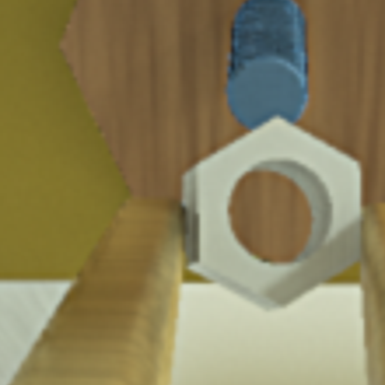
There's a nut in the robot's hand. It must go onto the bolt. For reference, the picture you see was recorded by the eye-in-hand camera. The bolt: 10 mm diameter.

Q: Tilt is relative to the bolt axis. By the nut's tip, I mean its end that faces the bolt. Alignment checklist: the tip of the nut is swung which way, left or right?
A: left
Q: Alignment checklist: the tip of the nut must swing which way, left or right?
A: right
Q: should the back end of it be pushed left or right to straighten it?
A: left
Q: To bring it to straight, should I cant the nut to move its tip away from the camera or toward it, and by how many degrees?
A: Tip toward the camera, 31.0°
